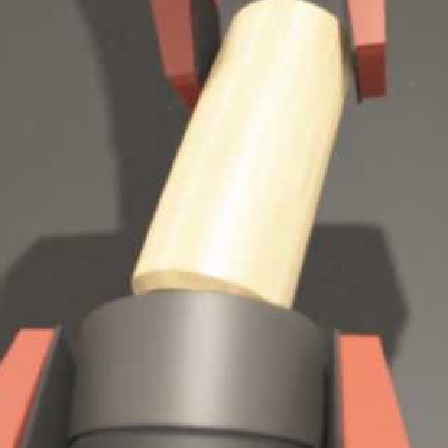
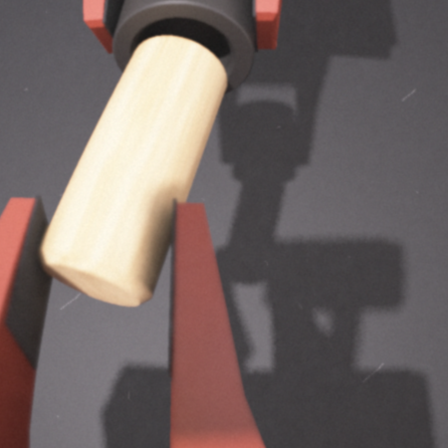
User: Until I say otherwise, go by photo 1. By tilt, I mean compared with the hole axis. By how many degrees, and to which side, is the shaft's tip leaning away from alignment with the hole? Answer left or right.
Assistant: 11.3 degrees, left

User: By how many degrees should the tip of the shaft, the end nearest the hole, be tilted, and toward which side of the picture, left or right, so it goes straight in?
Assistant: 11.3° to the right

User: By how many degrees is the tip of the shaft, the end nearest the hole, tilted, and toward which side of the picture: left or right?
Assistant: 11.3° to the left

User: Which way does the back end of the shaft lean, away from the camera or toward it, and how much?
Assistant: Toward the camera, 2.6 degrees.

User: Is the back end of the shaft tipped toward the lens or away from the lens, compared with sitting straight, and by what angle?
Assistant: Toward the lens, 2.6°

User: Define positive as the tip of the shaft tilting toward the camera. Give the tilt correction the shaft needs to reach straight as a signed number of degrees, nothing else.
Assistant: 2.6
